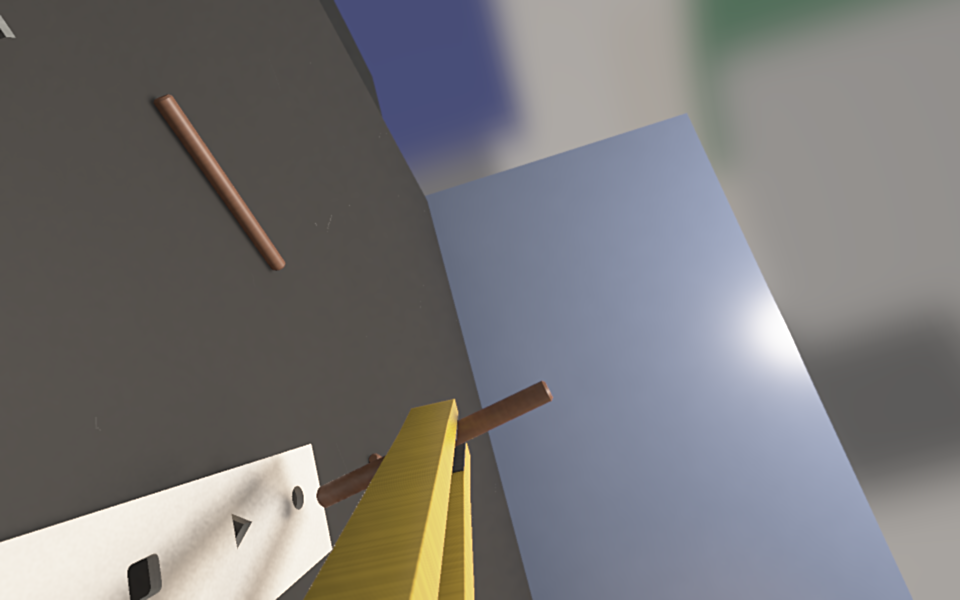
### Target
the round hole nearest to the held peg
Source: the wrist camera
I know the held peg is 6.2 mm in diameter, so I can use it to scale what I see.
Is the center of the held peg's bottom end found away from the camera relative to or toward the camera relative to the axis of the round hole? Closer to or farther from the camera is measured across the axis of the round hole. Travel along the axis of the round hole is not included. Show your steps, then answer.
Tip at (321, 498), round hole at (298, 497)
Gap along the axis ≈ 9.1 mm
Pushed straight in, it lands at (291, 506)
Its miss has a component of 7.4 px toward the camera
Scale that way ≈ 1.88 px/mm
Offset = 7.4 / 1.88 = 3.9 mm
Answer: Toward
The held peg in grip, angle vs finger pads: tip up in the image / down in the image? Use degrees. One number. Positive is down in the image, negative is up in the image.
13
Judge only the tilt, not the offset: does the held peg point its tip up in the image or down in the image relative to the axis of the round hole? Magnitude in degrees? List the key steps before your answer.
Tip at (321, 498)
50 mm back along its center line: (475, 424)
If it were straight, that would be at (487, 452)
The difference has a component of 29.9 px up in the image
At about 3.71 px/mm, that's 29.9 / 3.71 = 8.1 mm
Its rear end leans asin(8.1 / 50) = 9° that way, so its tip points down in the image
Answer: Down, 9°
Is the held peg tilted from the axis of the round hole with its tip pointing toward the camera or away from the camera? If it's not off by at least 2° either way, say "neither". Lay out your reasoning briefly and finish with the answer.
If it were straight, the held peg would be seen about 63° from end-on
It's seen about 60° from end-on
Its rear end leans 63 - 60 = 3° toward the camera, so its tip points away from the camera
Answer: Away
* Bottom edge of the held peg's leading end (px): (323, 506)
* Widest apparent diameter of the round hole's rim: 24 px
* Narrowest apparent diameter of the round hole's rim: 12 px
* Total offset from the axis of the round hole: 4.4 mm
